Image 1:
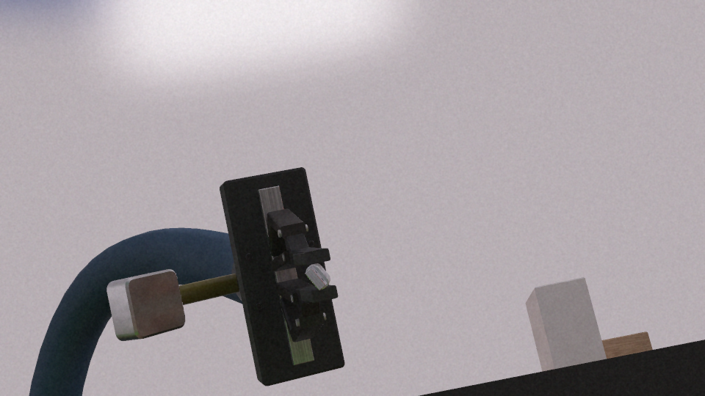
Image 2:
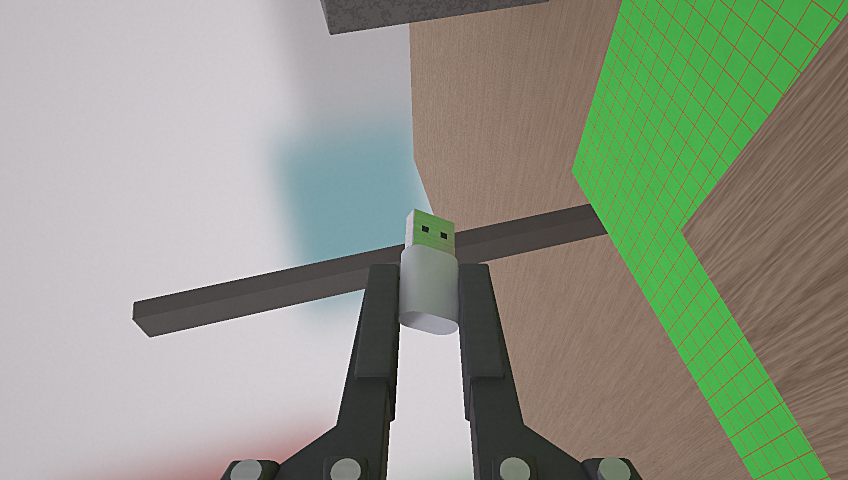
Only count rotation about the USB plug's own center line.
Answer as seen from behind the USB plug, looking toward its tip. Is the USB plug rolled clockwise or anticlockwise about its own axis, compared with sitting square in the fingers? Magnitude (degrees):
clockwise, 29°
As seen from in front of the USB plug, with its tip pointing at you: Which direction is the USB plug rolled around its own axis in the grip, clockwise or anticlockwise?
anticlockwise
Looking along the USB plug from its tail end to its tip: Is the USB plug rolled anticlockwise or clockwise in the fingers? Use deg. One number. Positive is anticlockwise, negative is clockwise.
-29
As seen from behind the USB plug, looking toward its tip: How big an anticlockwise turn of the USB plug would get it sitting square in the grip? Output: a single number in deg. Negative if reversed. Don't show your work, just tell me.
29
